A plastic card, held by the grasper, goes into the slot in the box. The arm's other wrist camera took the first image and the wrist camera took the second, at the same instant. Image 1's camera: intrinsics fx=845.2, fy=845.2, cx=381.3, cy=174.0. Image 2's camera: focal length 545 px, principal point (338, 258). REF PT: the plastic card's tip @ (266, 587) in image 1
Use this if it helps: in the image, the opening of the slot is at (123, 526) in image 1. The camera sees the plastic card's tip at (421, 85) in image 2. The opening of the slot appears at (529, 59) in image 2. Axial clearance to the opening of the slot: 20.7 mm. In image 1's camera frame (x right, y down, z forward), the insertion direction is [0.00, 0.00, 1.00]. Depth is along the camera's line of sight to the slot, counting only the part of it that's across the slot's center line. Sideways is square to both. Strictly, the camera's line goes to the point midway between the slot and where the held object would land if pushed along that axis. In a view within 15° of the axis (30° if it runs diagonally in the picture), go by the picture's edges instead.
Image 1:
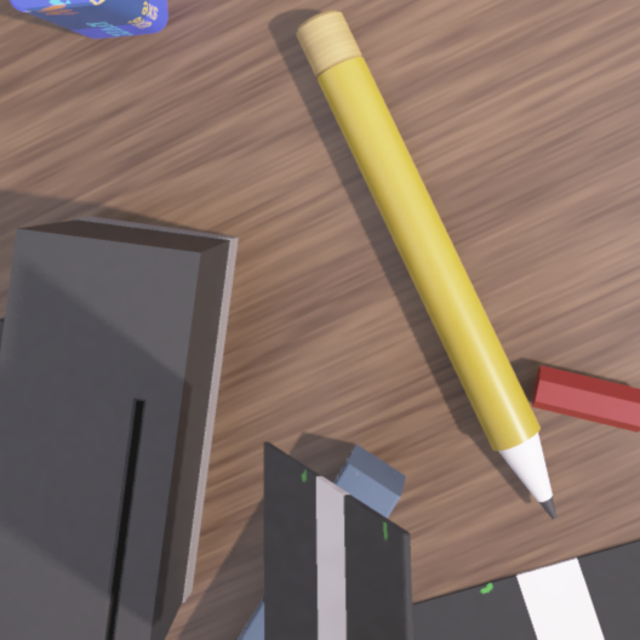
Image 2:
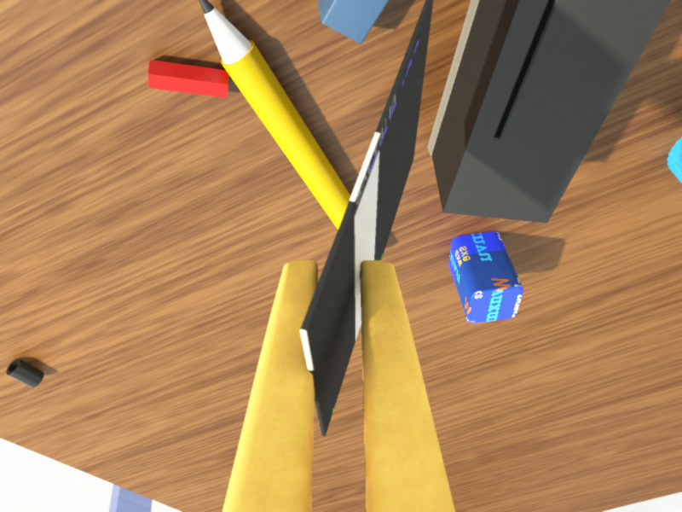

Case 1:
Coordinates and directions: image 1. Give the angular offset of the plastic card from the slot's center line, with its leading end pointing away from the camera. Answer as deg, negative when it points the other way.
18
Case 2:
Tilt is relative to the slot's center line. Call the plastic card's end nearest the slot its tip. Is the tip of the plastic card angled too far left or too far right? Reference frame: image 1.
Too far left
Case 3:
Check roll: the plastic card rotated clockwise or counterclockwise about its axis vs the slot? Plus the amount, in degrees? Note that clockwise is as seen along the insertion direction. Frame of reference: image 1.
7° counterclockwise
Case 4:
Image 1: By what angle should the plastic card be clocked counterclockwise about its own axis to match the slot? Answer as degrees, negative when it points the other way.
-7
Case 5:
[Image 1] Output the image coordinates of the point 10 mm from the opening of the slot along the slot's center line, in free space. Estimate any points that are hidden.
(108, 547)
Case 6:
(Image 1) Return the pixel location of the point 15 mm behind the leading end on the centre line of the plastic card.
(280, 610)
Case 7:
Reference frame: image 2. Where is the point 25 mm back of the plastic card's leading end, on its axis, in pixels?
(397, 154)
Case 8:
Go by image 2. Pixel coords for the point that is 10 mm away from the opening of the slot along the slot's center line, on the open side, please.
(538, 76)
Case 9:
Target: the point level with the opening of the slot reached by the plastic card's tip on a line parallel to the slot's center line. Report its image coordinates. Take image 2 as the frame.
(413, 48)
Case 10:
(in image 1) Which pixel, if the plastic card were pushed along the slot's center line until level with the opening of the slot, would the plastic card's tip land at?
(279, 540)
